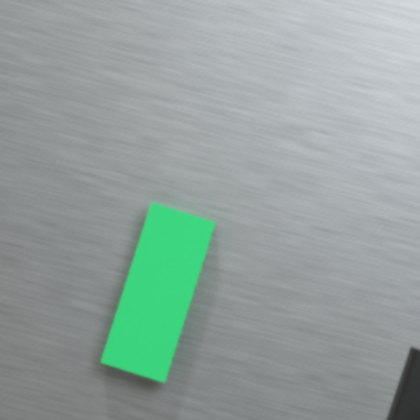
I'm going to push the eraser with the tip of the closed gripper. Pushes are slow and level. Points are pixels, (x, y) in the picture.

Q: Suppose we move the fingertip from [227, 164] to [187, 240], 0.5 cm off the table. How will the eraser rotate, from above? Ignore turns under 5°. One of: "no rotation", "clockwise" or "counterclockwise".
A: no rotation
